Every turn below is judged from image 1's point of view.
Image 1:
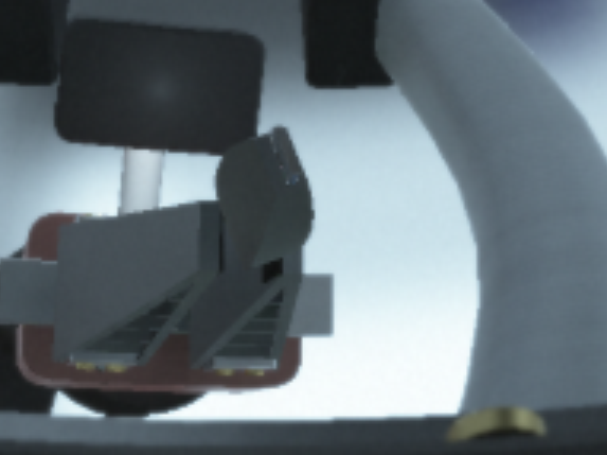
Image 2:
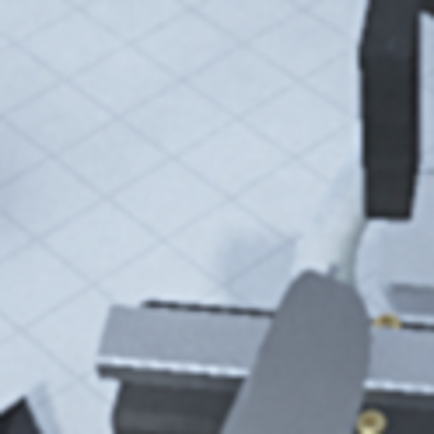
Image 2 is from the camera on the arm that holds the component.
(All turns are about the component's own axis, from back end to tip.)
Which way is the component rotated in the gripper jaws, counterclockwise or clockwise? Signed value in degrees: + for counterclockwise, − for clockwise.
21.4
